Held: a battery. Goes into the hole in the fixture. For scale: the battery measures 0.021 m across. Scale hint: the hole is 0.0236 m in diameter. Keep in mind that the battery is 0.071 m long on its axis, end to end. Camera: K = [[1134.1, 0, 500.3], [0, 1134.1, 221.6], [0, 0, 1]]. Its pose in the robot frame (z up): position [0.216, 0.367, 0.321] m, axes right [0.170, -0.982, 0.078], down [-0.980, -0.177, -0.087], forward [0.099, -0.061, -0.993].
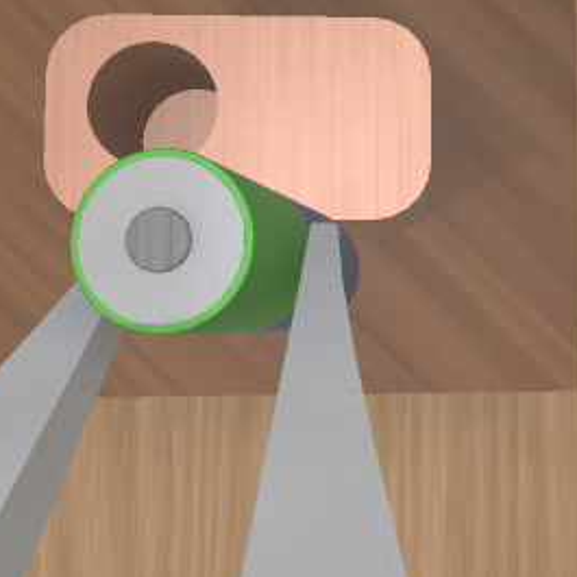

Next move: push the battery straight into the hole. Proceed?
No. Tilt the battery's tail end 7 degrees to the right, pivoting on its tip. Move the battery 28.1 mm to the left and 30.7 mm toward the top of the picture. Then slide it straight in.
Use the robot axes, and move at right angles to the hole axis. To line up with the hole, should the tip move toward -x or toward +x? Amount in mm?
25.4 mm +x
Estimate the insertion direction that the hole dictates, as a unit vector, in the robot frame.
[0.00, 0.00, -1.00]
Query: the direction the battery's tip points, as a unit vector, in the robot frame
[0.02, -0.12, -0.99]
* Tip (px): [300, 270]
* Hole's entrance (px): [153, 104]
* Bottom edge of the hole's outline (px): [151, 168]
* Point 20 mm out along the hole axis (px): [125, 81]
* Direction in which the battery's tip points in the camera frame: [0.05, 0.09, 0.99]
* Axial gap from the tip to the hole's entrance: 10.6 mm
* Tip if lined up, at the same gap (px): [139, 93]
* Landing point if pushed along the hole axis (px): [305, 273]
